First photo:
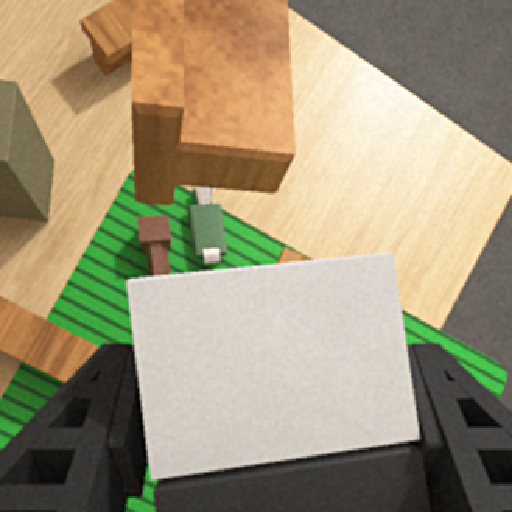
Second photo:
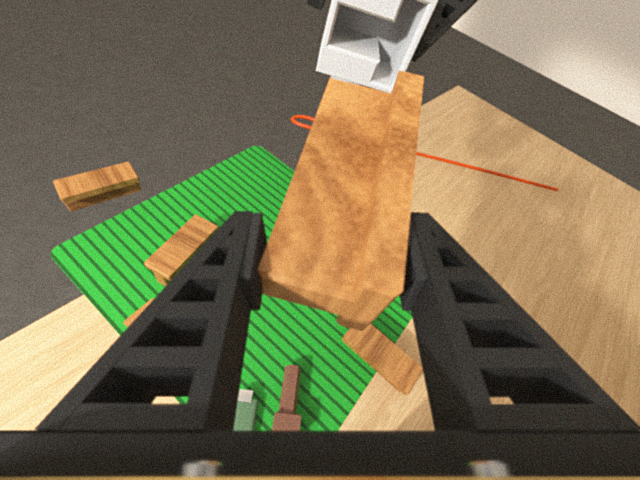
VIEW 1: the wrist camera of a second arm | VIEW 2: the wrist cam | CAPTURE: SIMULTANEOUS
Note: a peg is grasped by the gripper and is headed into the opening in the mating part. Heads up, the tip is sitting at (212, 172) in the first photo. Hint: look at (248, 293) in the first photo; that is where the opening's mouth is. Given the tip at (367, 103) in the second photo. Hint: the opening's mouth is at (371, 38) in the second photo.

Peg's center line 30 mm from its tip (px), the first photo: (210, 42)
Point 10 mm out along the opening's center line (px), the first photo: (241, 236)
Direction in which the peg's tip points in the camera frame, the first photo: [0.03, 0.98, -0.18]
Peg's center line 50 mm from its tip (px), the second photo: (341, 207)
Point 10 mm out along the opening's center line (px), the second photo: (372, 48)
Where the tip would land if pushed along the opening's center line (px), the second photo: (366, 70)
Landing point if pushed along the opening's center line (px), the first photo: (230, 307)
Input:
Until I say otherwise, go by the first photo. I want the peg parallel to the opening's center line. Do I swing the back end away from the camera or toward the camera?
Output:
Toward
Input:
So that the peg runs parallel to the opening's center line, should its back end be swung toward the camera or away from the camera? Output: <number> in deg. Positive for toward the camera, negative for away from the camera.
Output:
9
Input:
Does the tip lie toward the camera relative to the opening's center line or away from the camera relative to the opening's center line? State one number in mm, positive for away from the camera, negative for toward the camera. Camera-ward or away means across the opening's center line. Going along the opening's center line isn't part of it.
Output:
11.5
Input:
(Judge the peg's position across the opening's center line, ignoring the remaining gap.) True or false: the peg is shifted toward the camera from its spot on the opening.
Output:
False
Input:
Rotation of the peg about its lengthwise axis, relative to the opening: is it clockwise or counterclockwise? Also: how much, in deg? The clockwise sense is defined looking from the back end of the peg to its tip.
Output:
Counterclockwise, 6°
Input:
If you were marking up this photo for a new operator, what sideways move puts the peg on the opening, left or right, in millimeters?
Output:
Right, 3.8 mm
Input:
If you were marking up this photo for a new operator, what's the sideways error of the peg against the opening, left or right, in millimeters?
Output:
Left, 3.8 mm
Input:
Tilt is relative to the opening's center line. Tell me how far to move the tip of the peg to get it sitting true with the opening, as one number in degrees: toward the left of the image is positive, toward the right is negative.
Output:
-6°
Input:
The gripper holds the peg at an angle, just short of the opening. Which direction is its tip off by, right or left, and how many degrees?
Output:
Left, 6 degrees
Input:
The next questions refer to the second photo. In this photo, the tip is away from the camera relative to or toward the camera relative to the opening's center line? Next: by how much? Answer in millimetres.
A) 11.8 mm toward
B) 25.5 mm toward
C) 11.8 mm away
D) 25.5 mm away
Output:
C
